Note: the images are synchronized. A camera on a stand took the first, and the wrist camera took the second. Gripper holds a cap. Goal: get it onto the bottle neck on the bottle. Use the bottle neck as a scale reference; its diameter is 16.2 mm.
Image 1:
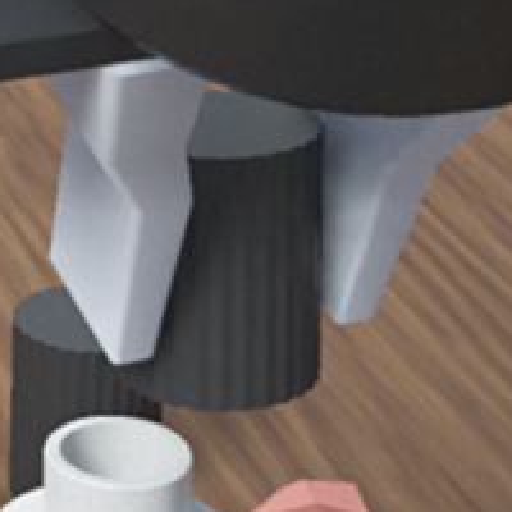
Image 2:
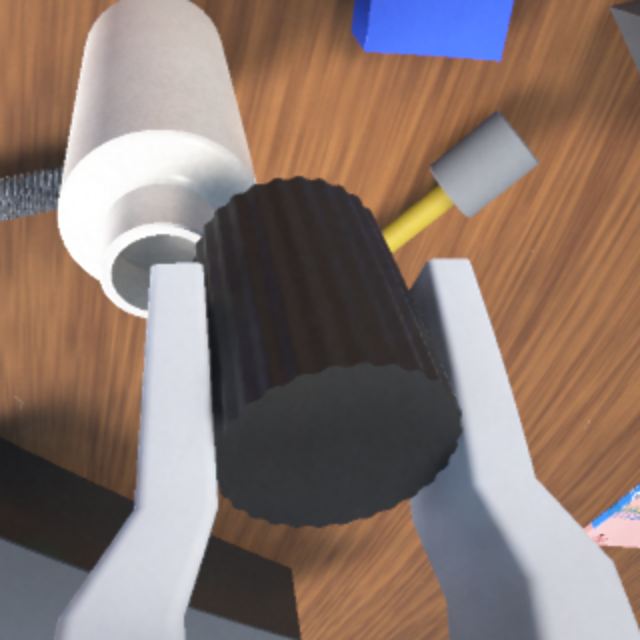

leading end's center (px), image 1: [216, 369]
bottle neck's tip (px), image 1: [118, 450]
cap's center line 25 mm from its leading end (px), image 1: [216, 163]
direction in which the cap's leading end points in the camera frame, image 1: [0.06, 0.96, 0.27]
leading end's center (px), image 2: [289, 260]
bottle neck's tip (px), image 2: [162, 275]
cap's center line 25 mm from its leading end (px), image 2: [330, 416]
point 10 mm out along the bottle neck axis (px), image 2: [164, 330]
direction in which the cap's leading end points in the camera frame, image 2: [-0.04, -0.64, 0.76]
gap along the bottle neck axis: 5 mm
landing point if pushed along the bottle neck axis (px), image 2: [283, 237]
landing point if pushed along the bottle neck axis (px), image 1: [214, 405]

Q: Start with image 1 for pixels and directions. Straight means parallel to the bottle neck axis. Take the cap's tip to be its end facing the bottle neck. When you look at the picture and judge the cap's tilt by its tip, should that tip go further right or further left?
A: The tip should go further left.

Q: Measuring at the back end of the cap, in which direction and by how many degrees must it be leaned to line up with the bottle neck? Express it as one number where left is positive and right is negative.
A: -2°

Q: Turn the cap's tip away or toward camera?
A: away

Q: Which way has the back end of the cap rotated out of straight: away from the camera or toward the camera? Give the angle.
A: Away from the camera, 3°

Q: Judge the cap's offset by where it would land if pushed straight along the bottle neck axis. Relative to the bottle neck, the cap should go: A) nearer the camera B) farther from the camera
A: A

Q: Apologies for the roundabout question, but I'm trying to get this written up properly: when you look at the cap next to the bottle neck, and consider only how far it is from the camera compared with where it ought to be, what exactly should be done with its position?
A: Move it closer to the camera
